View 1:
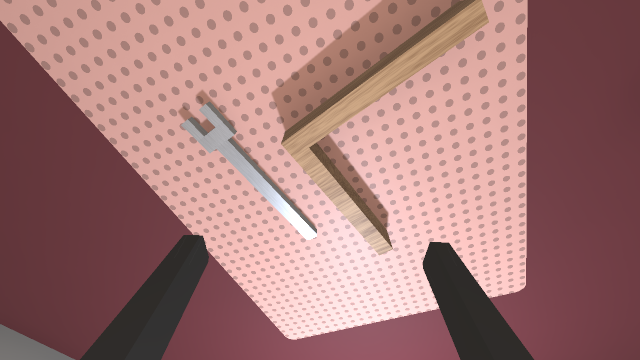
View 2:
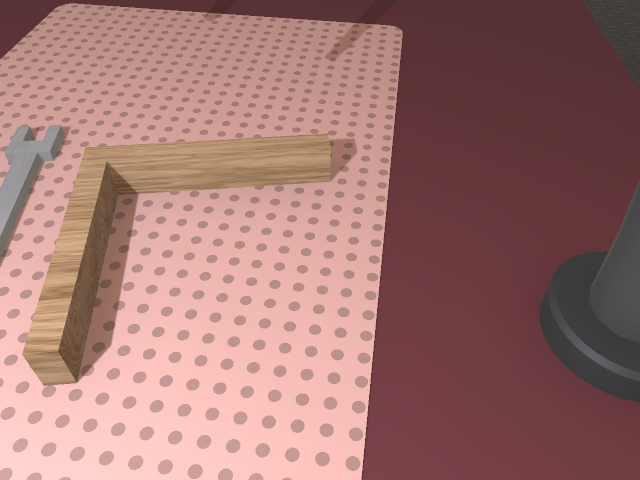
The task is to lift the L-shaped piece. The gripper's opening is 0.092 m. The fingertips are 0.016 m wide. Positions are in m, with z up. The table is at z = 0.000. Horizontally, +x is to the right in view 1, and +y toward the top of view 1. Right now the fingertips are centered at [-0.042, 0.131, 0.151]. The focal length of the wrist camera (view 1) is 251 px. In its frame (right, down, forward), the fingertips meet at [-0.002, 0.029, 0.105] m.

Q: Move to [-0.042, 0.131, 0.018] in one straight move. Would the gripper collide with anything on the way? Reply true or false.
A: false

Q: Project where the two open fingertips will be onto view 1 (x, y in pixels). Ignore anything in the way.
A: [267, 133] and [372, 136]

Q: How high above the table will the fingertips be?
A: 0.018 m
